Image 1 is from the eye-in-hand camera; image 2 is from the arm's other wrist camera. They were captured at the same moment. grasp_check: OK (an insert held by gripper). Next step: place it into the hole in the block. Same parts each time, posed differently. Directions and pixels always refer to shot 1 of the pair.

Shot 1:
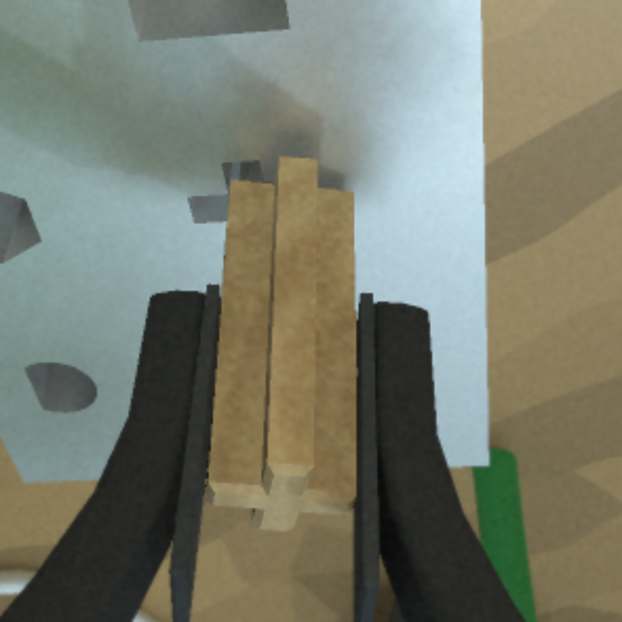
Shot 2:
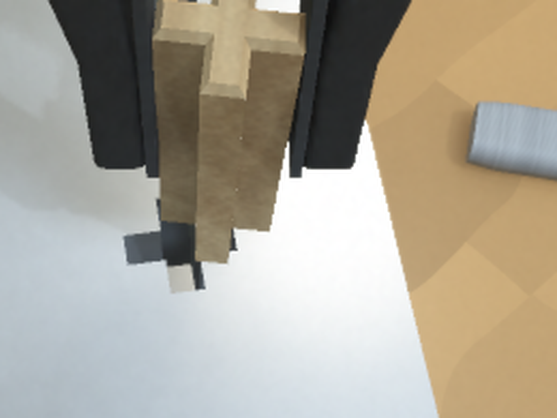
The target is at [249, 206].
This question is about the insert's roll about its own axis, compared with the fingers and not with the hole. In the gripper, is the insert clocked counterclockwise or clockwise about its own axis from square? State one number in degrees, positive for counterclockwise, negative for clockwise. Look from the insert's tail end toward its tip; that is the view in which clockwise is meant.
-5

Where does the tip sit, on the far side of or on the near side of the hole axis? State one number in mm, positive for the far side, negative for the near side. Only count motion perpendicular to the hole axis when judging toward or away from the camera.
-4

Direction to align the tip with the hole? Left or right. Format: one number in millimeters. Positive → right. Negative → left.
-5

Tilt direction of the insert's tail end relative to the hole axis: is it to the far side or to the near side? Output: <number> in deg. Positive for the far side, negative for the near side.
8
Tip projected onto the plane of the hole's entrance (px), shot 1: [290, 186]

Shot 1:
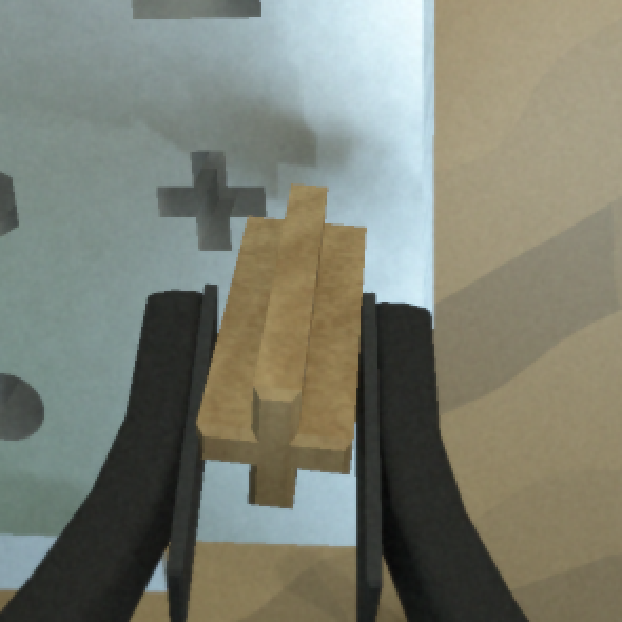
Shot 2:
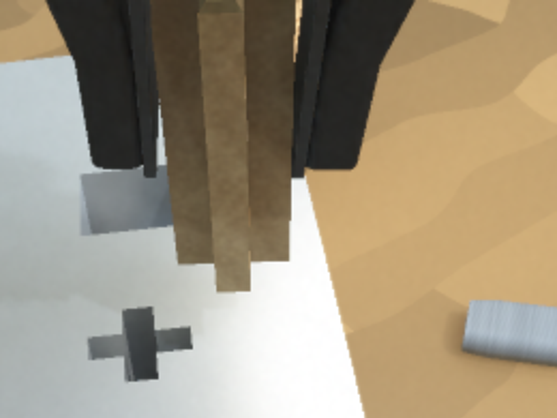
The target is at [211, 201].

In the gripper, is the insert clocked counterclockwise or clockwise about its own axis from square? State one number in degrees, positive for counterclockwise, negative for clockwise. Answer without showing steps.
0

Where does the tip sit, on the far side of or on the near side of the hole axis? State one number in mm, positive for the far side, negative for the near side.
-6

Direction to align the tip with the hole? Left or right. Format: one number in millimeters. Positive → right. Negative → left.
-14

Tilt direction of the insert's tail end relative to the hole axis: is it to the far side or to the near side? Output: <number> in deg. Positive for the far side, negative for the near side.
6
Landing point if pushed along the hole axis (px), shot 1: [314, 192]

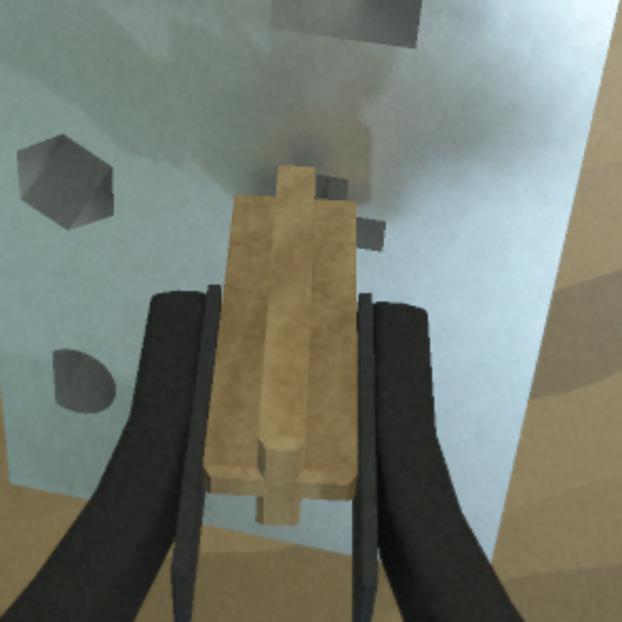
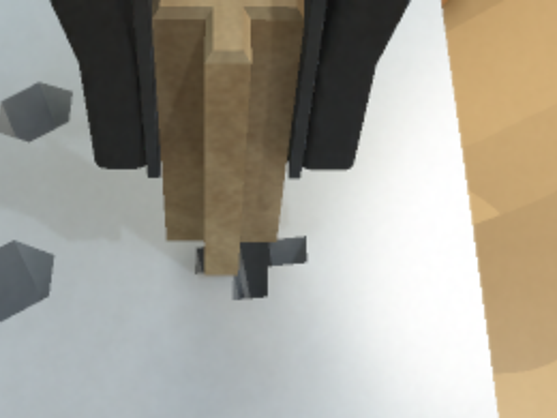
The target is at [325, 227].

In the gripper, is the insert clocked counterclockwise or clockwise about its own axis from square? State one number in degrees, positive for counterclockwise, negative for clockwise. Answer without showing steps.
0

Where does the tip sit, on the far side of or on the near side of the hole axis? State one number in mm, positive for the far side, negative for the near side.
-3

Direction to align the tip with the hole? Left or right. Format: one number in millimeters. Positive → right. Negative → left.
5

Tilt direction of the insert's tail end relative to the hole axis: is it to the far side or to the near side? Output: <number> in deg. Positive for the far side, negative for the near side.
8
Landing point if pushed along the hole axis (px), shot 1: [297, 199]

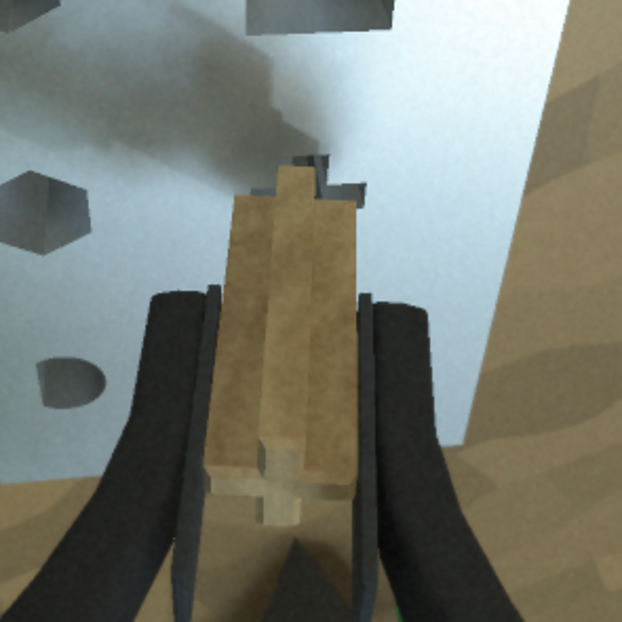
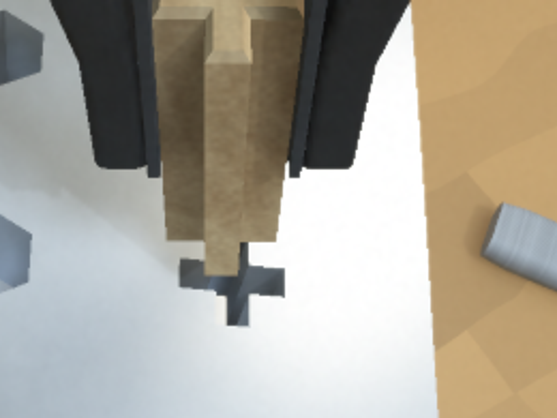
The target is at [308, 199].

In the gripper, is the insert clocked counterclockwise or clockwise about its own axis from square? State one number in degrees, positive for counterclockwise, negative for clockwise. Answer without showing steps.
0

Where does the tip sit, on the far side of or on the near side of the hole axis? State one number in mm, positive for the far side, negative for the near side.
-4

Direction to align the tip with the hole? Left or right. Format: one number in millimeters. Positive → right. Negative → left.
2

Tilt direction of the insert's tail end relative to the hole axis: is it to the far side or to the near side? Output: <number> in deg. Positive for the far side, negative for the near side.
-1
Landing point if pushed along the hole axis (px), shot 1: [289, 178]

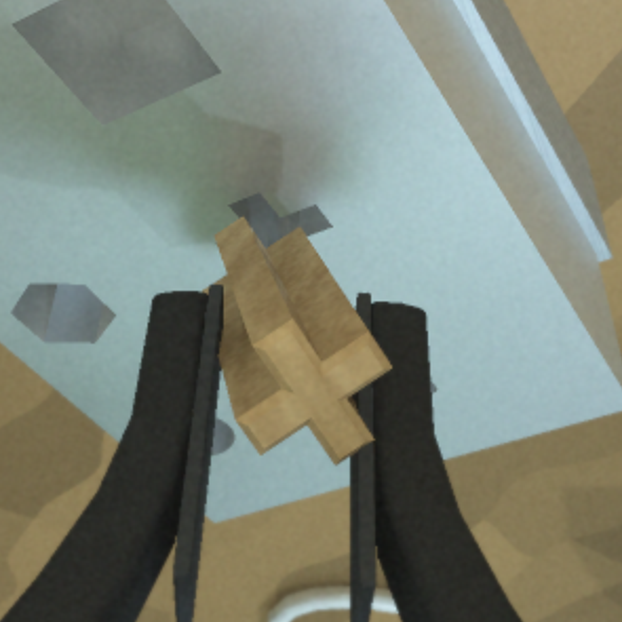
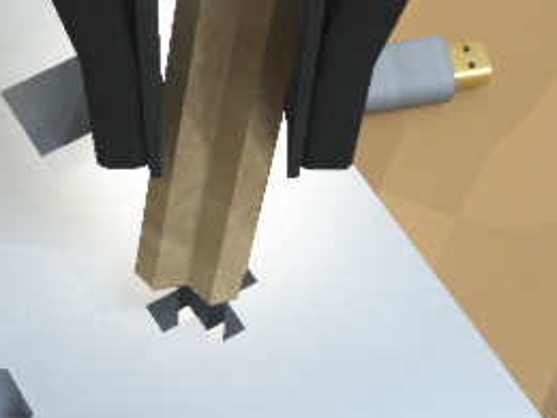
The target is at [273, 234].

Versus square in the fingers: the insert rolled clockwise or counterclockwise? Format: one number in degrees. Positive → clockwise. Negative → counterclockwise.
-35

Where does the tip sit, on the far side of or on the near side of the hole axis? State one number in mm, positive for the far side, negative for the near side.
1

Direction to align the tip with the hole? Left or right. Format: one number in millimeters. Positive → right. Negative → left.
2

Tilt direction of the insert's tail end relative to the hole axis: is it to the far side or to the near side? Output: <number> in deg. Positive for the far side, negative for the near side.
-32
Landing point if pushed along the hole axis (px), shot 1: [261, 238]

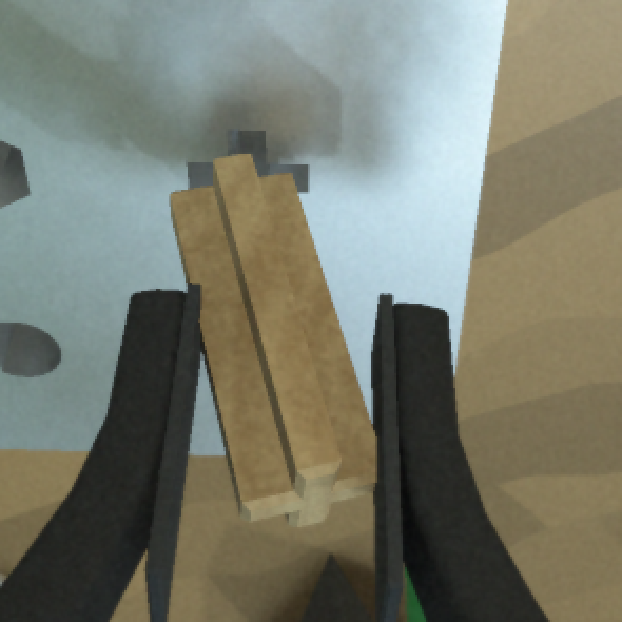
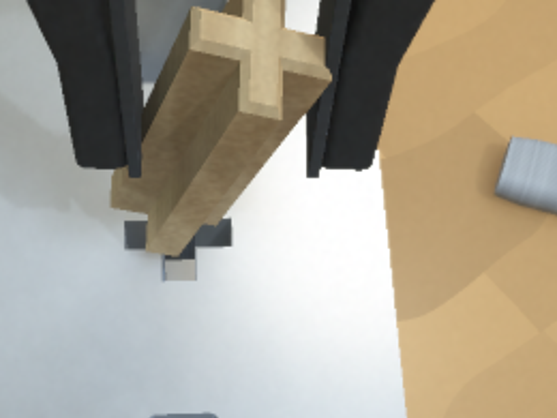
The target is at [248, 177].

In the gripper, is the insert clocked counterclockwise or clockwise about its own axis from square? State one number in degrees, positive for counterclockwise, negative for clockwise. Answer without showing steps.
-2

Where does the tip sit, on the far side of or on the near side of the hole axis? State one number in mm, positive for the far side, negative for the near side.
-2

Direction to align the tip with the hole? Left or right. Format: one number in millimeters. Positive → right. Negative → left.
2

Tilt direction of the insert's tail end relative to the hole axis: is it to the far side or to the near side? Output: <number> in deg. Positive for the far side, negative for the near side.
11
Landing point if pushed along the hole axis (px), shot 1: [232, 165]
